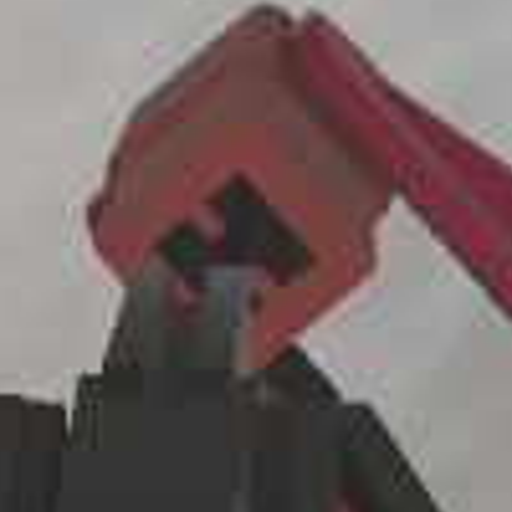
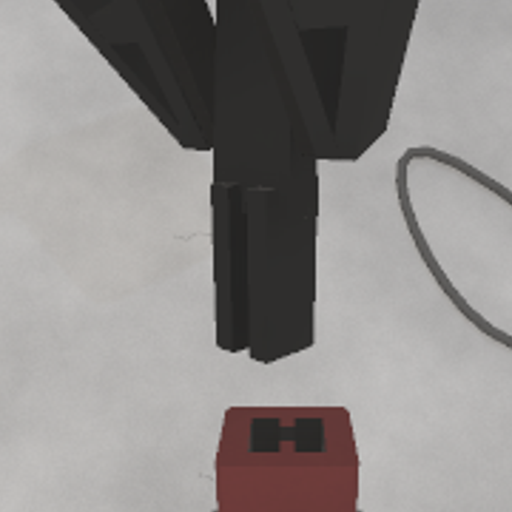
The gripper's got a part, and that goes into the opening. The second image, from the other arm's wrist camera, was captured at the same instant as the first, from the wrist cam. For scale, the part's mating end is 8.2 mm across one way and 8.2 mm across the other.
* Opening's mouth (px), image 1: (234, 252)
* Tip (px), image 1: (191, 318)
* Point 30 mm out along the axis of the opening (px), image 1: (202, 408)
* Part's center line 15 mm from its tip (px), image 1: (173, 403)
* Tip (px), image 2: (265, 347)
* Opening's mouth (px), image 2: (287, 434)
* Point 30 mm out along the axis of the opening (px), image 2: (287, 184)
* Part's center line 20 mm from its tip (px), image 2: (264, 172)
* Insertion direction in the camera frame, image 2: [0.00, 0.93, 0.37]
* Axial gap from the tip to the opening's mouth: 11.2 mm
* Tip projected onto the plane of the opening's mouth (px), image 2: (266, 431)
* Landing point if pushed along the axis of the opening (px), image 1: (204, 267)
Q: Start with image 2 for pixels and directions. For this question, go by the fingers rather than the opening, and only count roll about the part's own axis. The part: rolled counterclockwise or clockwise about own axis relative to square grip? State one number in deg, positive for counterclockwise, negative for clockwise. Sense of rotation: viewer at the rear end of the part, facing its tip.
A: 0
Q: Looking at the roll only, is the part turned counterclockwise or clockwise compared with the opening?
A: Clockwise
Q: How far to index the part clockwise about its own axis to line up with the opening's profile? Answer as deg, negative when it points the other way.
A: -42
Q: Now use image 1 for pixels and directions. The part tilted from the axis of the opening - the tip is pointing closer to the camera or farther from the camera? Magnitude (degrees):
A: 0 deg
